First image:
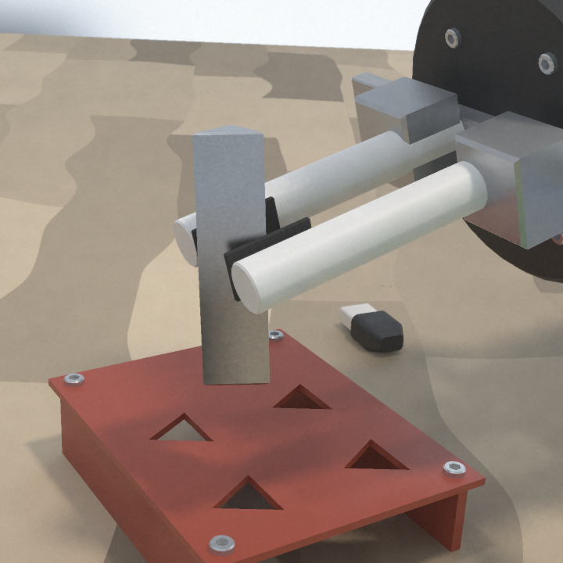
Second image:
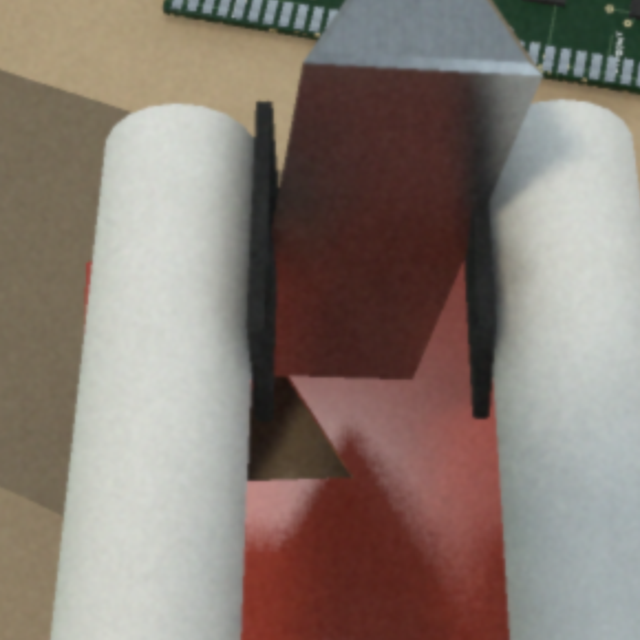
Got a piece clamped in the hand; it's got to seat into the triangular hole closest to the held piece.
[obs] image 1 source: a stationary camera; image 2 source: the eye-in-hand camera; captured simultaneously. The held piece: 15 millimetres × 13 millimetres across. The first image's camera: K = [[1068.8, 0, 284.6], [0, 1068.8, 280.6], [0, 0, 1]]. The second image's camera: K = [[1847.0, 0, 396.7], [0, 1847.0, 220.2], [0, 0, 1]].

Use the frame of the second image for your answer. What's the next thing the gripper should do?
Swing the piece's rear end 7.4 degrees left, pivoting on its tip. Shift the piece 0.0065 m left. Then slide it straight in.
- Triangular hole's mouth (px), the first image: (248, 497)
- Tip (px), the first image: (237, 378)
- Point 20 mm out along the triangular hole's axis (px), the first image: (251, 422)
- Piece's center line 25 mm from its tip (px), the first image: (233, 273)
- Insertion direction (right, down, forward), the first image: [-0.05, 0.92, 0.38]
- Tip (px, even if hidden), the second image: (328, 334)
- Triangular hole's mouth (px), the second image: (272, 435)
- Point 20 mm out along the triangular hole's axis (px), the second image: (261, 370)
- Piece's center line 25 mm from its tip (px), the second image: (361, 218)
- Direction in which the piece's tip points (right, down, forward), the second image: [-0.14, 0.41, 0.90]
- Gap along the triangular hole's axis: 0.0281 m
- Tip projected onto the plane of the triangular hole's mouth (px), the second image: (335, 431)
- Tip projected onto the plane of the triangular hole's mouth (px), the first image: (233, 483)
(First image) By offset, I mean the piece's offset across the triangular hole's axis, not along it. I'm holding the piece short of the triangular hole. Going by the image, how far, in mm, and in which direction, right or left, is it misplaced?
3.6 mm, left
